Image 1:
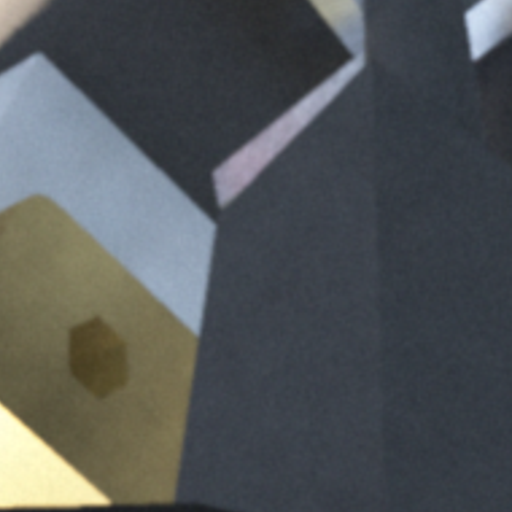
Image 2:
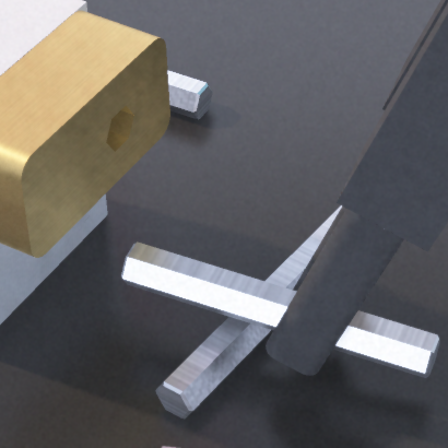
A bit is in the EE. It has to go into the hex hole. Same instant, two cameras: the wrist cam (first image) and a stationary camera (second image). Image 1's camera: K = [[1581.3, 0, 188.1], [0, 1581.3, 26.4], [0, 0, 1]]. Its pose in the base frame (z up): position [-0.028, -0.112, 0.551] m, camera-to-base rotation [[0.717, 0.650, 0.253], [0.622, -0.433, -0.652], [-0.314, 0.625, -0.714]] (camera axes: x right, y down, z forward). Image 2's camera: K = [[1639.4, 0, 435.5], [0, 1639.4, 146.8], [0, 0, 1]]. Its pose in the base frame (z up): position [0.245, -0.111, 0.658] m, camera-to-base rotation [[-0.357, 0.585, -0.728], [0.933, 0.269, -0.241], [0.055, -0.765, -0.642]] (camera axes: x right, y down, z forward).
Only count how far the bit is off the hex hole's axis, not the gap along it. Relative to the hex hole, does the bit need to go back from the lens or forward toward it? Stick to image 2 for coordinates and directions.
Forward toward the lens, 17 mm.
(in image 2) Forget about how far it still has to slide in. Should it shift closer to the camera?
Yes
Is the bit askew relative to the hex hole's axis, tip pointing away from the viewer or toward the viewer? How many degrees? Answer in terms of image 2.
Toward, 10 degrees
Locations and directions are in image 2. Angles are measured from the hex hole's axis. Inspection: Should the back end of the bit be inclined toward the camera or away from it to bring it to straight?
The back end should be inclined 10° toward the camera.
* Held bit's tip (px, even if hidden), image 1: (239, 197)
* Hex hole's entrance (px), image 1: (98, 357)
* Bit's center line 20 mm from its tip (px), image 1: (345, 115)
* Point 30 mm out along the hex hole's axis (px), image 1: (297, 282)
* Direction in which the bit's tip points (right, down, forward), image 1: [-0.58, 0.53, 0.61]
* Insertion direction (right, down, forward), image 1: [-0.68, 0.38, 0.63]
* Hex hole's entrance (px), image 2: (120, 128)
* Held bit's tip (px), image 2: (129, 262)
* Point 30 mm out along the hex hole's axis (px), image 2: (253, 178)
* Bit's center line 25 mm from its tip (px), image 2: (245, 298)
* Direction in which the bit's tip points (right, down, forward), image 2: [-0.95, -0.28, 0.13]
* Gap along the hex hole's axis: 0.004 m
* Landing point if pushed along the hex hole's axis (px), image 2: (112, 255)
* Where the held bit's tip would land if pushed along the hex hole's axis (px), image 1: (216, 207)
